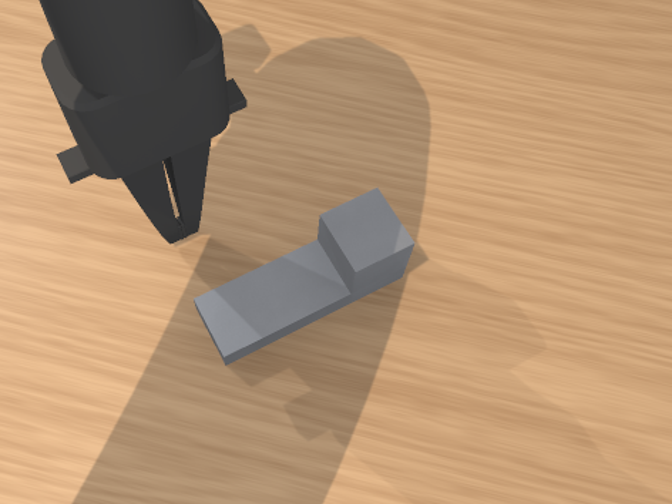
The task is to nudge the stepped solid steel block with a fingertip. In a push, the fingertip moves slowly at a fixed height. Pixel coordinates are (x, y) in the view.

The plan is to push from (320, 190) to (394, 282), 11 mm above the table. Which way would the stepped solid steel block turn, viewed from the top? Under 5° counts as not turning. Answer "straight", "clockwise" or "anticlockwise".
clockwise
